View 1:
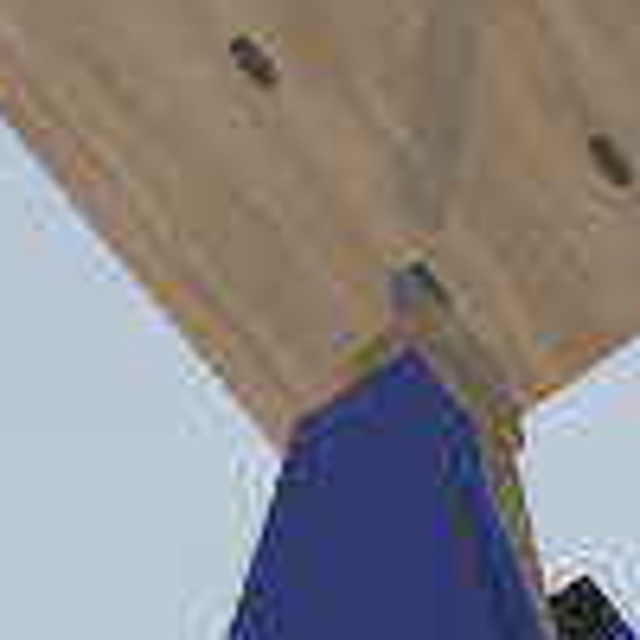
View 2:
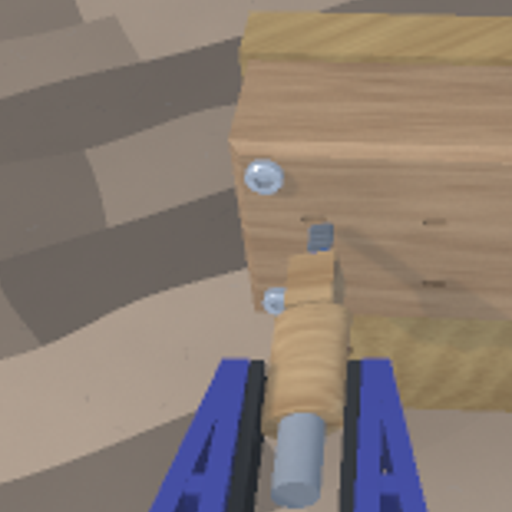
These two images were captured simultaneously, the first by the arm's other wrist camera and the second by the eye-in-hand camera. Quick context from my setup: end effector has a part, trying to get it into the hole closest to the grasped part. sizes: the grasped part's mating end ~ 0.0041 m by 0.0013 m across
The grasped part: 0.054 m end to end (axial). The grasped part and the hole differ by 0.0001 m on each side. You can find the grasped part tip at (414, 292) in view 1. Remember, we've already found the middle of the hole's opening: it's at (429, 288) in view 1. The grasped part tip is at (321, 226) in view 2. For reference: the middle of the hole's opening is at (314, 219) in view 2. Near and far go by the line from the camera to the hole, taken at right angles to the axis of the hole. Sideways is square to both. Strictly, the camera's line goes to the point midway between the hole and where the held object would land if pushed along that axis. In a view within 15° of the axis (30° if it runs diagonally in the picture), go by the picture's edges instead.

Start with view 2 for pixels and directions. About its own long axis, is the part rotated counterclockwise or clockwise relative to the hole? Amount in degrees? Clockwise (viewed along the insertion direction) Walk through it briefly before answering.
Across its tip, its midline runs from (309, 228) to (333, 224)
Matched to the hole, that would run from (309, 226) to (334, 226)
So it's rolled about 11° counterclockwise
Answer: 11 degrees counterclockwise

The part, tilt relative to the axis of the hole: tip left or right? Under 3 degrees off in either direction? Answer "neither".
neither

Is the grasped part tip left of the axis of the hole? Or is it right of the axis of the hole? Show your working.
Tip at (321, 226), hole at (314, 219)
Gap along the axis ≈ 2.4 mm
Pushed straight in, it lands at (323, 216)
Its miss has a component of 8.6 px right
Scale that way ≈ 6.1 px/mm
Offset = 8.6 / 6.1 = 1.4 mm
Answer: right

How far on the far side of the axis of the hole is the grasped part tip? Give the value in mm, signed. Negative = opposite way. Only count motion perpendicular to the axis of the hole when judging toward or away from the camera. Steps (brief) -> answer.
View 2: tip at (321, 226), hole at (314, 219)
View 1: tip at (414, 292), hole at (429, 288)
Let g be the gap along the axis, d the offset away from view 2's camera, and s the offset to the right in view 2
s ≈ 1.4 mm
In view 2 it looks 0.9 mm out along the axis: 0.69 g + 0.73 d = 0.9
In view 1 it looks -1.0 mm across the axis (right is positive): 1.0 d - 0.05 s = -1.0
Solving: g = 2.3 mm, d = -0.9 mm
Answer: -0.9

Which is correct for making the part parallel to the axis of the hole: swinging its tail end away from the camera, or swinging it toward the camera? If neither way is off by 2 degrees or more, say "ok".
away

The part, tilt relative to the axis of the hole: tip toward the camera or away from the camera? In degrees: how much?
5 degrees away
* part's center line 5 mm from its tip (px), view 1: (420, 325)
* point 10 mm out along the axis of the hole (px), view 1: (457, 353)
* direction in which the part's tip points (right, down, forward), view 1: [0.00, -0.49, 0.87]
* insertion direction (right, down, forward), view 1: [-0.09, -0.48, 0.87]
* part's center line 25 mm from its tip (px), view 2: (311, 334)
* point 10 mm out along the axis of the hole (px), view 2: (307, 262)
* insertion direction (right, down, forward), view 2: [0.05, -0.71, 0.70]
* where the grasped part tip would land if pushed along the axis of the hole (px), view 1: (407, 278)

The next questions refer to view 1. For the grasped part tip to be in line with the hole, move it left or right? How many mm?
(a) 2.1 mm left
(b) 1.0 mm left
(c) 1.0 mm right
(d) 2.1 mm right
c

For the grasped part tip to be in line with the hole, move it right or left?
right
